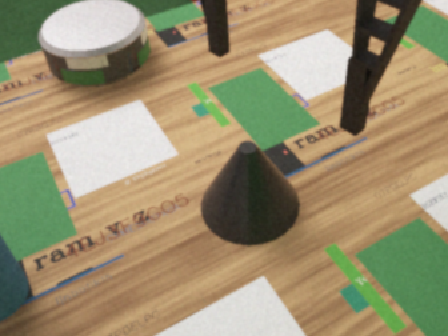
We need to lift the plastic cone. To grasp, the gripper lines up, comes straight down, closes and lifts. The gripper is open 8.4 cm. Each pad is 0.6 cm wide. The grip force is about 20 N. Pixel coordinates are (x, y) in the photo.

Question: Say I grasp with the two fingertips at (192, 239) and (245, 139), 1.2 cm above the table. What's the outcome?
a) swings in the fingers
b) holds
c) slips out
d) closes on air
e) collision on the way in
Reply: c
